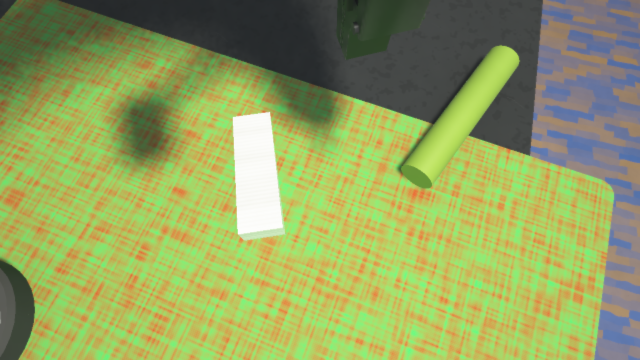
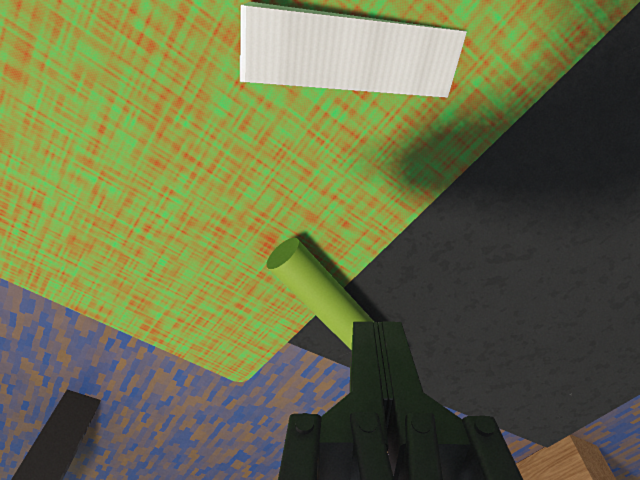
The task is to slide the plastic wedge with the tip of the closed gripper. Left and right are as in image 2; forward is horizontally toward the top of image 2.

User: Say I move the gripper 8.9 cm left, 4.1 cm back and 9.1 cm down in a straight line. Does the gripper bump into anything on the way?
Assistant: No.
